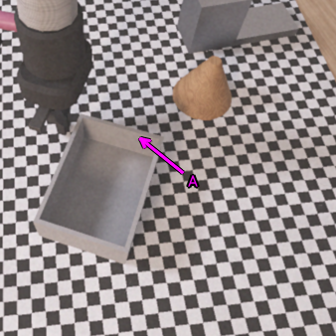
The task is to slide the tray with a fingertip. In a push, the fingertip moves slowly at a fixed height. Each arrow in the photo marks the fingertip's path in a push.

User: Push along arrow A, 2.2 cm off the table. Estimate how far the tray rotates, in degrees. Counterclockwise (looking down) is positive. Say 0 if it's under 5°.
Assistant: 19
